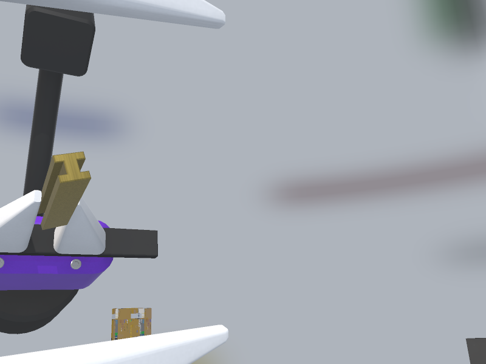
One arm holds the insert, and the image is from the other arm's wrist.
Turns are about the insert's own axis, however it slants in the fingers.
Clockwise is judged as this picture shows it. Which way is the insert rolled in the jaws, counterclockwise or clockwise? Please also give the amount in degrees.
counterclockwise, 16 degrees
